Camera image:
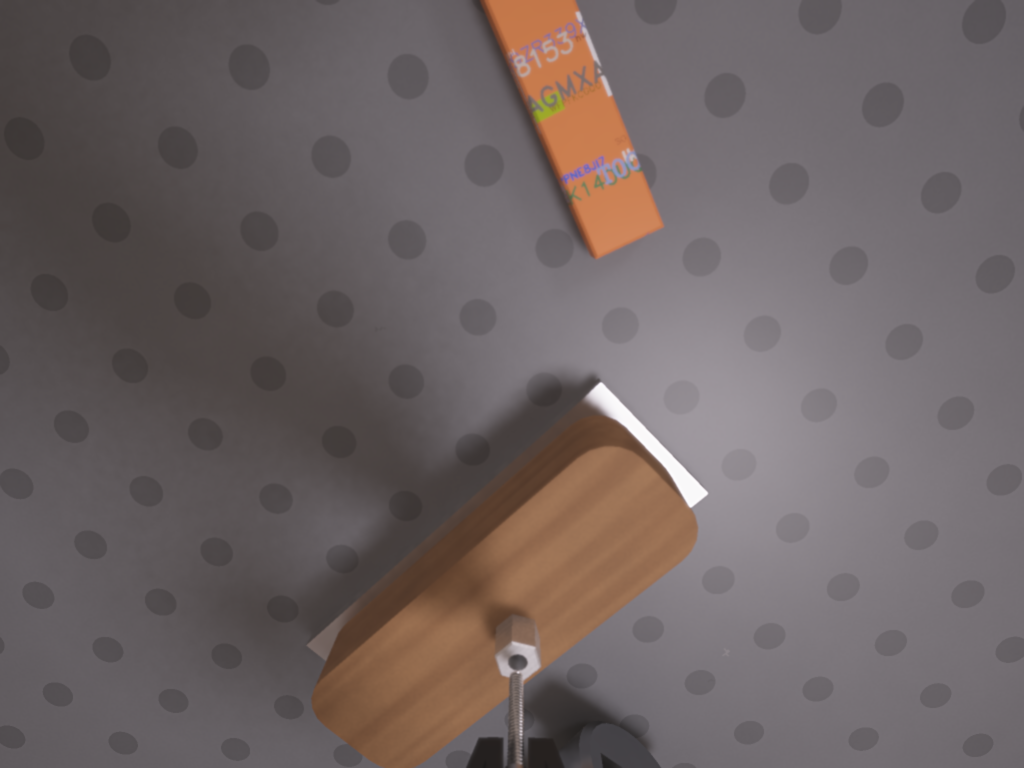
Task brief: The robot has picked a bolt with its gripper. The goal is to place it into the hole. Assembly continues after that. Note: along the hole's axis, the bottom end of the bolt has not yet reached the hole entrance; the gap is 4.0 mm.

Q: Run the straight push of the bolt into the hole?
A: Yes. It's lined up and straight, so slide it straight in.
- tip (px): (516, 676)
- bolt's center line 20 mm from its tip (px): (515, 760)
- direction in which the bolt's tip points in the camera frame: [0.01, -0.28, 0.96]
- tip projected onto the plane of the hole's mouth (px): (516, 662)
